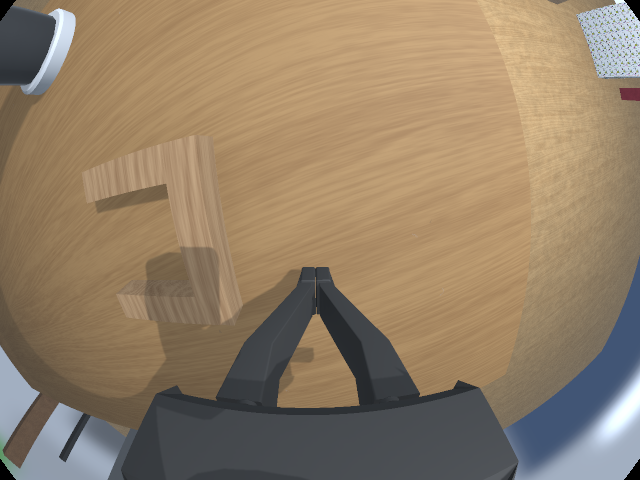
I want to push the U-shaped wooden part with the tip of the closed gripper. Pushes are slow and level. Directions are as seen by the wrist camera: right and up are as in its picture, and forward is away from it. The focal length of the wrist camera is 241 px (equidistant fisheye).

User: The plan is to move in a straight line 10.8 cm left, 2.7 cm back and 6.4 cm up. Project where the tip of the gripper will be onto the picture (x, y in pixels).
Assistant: (135, 176)

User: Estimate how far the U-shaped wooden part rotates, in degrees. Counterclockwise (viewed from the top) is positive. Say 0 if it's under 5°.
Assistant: 30
